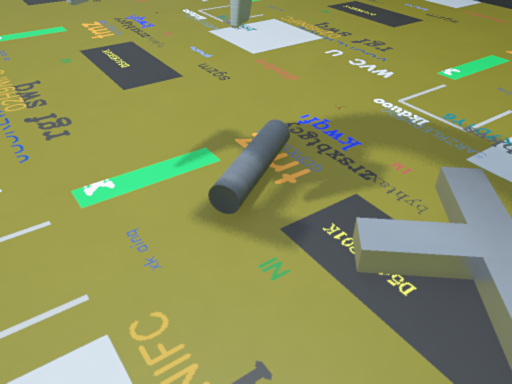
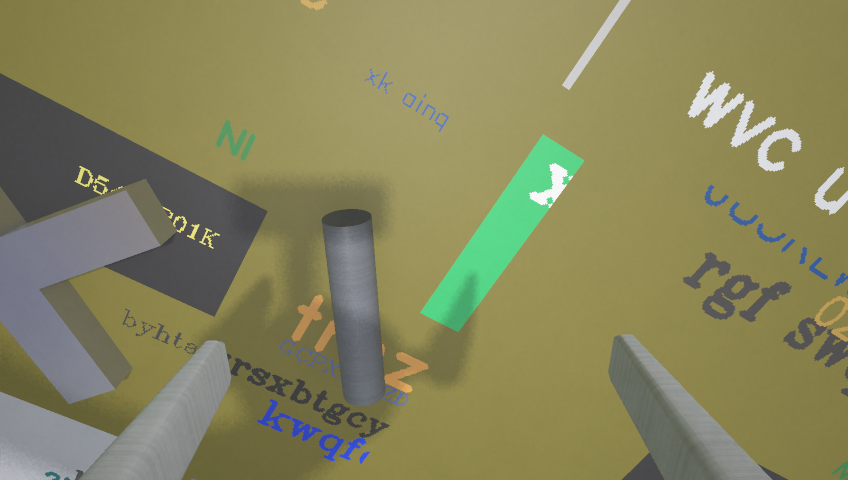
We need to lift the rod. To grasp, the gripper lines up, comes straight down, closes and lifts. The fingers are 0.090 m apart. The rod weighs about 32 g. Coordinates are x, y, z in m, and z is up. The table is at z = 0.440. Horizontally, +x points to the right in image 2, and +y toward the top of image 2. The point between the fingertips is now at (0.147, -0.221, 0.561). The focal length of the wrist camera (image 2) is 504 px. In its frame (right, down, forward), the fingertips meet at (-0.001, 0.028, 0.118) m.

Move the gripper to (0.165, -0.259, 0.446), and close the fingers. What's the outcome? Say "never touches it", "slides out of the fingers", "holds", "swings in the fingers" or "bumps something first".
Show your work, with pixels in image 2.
Open fingertips: (360, 276) and (550, 273)
Their height above the table: 0.006 m
Way in: a finger hits the rod at (352, 301).
Answer: bumps something first

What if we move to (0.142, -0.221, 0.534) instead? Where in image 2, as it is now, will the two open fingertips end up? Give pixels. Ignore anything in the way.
(242, 302) and (559, 297)
